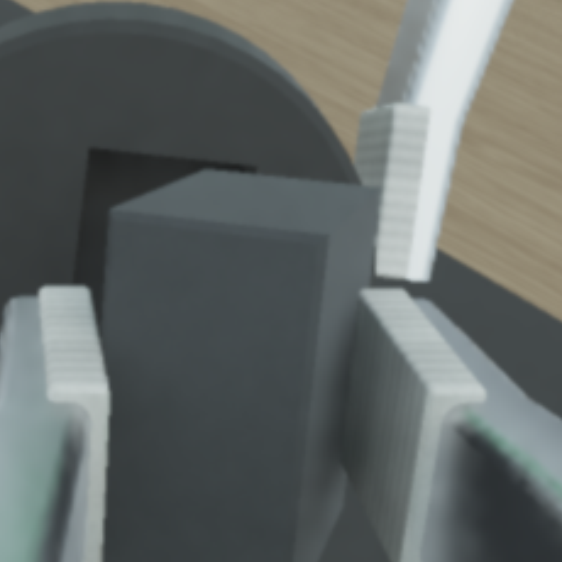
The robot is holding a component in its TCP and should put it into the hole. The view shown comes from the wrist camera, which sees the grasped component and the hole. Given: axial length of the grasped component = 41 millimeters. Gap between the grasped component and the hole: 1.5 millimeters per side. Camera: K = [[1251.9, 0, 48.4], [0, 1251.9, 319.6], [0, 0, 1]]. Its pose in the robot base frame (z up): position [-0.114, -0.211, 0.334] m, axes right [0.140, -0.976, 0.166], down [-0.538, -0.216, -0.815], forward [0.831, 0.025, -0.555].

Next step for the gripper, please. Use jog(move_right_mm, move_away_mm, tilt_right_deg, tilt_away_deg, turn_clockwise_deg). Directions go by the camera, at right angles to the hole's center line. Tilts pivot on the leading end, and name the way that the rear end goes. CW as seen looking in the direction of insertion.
jog(-16.3, 2.6, 17, 14, 5)

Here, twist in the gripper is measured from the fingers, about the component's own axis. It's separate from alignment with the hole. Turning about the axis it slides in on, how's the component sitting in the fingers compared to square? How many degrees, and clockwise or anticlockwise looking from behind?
2 degrees clockwise

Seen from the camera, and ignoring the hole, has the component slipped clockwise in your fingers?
Yes

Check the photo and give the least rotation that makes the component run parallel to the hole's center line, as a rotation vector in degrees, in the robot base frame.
[4, -5, 21]

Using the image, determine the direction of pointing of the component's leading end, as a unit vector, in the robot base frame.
[0.92, -0.29, -0.26]

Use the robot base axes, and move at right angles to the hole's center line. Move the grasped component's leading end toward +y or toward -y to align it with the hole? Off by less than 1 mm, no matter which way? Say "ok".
+y

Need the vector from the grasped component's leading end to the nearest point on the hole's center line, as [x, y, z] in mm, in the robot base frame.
[-2.7, 13.6, -8.9]
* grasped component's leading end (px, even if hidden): (276, 337)
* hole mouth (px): (152, 297)
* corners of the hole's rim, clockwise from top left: (88, 147), (257, 166), (210, 434), (56, 417)
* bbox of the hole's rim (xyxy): [56, 147, 257, 434]
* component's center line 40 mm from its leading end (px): (197, 424)
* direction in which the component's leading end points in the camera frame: [0.37, -0.21, 0.90]
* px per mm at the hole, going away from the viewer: 5.8
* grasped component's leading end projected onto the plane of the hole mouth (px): (250, 260)
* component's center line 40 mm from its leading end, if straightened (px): (326, 490)
